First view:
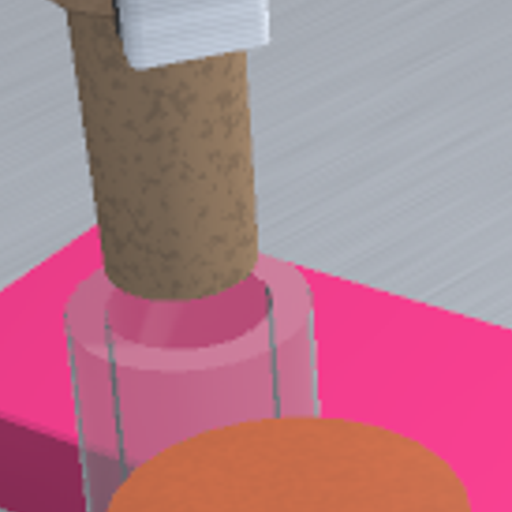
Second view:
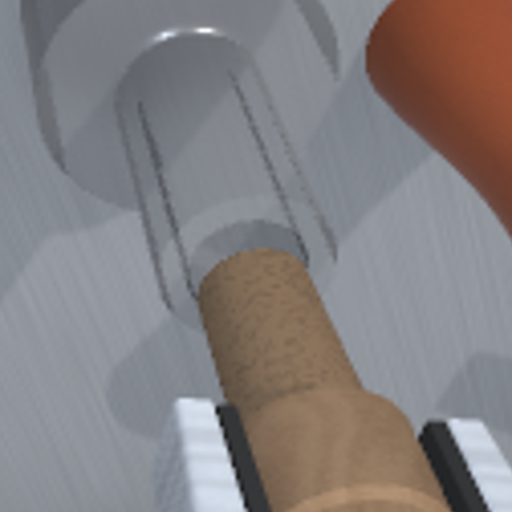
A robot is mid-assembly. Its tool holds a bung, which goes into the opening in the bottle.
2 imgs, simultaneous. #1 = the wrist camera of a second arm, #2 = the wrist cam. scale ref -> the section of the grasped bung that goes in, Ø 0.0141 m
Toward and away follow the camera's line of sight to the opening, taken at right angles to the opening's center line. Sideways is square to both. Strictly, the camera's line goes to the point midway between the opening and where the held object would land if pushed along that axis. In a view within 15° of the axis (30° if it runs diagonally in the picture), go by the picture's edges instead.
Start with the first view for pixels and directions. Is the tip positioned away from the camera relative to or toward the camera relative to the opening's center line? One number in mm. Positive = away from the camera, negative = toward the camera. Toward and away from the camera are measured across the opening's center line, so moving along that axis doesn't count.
0

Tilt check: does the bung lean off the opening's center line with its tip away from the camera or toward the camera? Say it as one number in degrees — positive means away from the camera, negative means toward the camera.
2
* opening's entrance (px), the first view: [188, 305]
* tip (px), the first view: [181, 258]
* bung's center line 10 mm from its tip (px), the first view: [170, 157]
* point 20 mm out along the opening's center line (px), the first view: [169, 97]
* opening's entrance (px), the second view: [246, 269]
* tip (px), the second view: [253, 292]
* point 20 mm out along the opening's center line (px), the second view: [282, 372]
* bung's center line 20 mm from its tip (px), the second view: [295, 403]
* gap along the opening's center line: 5 mm
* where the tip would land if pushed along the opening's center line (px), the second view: [245, 270]
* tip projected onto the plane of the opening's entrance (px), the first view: [185, 305]
